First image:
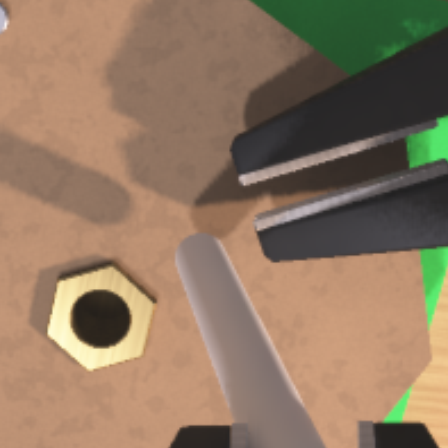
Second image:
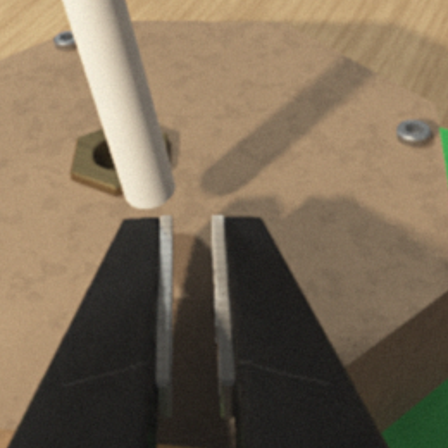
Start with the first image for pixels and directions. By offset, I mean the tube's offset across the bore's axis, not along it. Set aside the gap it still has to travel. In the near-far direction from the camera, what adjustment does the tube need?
Move it farther from the camera.
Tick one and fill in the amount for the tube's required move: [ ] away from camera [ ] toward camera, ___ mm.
Away from camera, 14 mm
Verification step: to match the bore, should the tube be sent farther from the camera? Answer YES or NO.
YES
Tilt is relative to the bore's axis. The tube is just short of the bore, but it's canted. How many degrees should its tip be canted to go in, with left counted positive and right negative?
-6.7°
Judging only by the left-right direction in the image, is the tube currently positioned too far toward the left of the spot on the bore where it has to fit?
No
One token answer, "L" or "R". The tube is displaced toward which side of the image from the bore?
R
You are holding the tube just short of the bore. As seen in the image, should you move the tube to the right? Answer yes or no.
No
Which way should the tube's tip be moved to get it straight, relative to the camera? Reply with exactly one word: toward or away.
away
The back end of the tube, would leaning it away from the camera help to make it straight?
No
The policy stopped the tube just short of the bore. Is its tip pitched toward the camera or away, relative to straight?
Its tip is pitched toward the camera.
